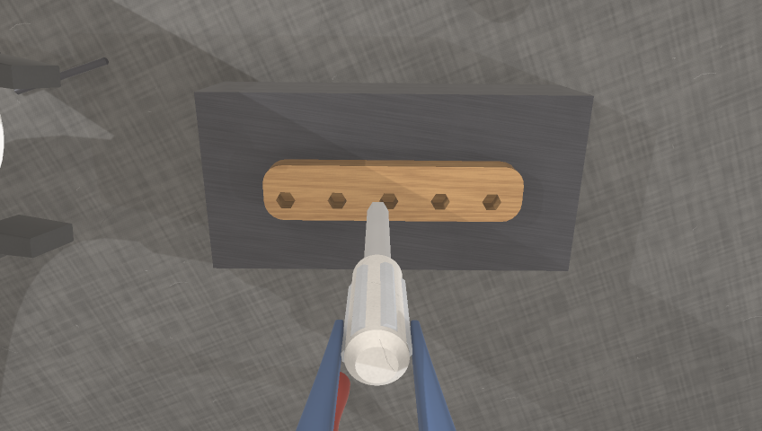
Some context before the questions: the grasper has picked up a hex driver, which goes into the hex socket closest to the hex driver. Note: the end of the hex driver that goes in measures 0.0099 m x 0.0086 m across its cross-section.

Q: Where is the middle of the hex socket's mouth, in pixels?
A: (388, 201)
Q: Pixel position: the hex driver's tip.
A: (377, 210)
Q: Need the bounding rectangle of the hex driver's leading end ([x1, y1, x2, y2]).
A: [369, 202, 386, 217]
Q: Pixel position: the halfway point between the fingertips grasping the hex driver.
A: (377, 328)
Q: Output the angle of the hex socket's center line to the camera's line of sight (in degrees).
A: 18°
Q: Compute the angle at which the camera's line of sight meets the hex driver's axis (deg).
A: 19°
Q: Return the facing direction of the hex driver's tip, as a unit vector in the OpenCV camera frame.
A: [0.00, -0.34, 0.94]
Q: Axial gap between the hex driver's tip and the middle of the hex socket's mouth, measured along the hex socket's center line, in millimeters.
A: 32 mm
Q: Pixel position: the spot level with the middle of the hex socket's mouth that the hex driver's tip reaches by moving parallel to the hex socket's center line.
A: (378, 190)
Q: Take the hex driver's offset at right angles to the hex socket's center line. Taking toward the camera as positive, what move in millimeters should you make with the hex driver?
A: -6 mm
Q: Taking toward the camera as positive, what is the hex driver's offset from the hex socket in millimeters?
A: 6 mm
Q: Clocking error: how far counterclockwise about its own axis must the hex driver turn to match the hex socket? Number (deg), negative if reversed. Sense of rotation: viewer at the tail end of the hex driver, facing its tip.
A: 0
